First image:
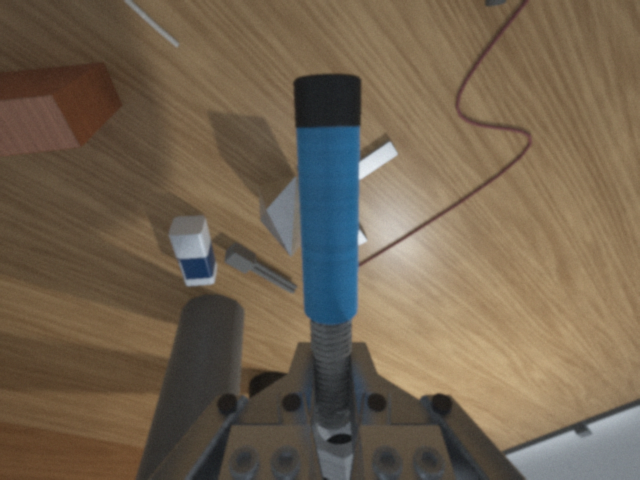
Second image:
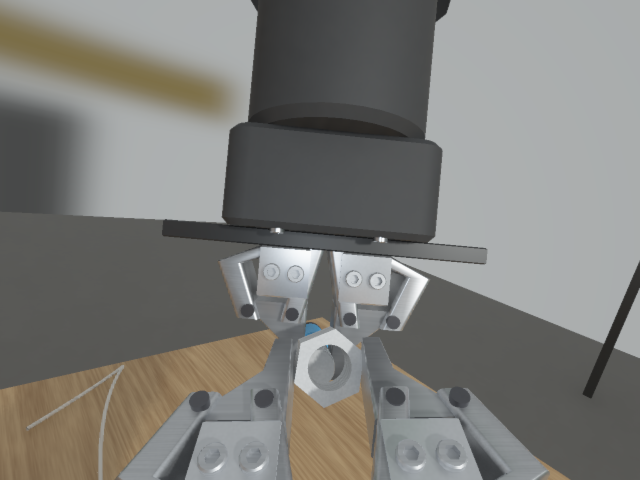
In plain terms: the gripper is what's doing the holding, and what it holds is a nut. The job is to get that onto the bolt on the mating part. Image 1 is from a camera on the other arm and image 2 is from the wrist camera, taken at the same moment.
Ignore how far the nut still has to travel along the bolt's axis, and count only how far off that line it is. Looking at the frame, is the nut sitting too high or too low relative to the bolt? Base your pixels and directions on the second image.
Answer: Too high
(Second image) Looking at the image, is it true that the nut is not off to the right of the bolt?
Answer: No
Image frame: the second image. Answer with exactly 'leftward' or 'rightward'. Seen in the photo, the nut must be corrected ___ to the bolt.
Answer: leftward
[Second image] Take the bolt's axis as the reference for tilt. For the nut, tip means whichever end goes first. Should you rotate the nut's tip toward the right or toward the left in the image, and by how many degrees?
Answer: Toward the right, 4°
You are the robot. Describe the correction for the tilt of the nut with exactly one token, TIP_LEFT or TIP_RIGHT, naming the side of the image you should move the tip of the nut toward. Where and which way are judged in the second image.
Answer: TIP_RIGHT
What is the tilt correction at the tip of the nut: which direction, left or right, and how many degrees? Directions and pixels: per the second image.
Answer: Right, 4°
